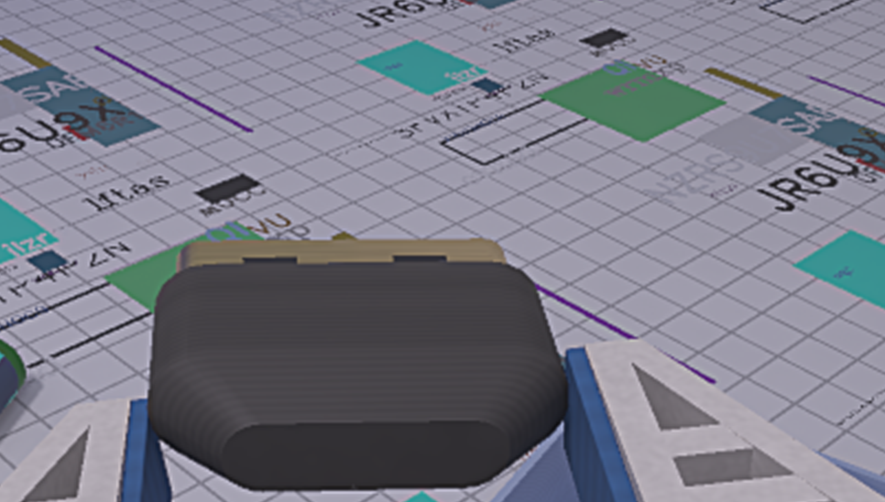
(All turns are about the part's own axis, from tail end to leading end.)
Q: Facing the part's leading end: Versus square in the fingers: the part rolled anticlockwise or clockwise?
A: Anticlockwise
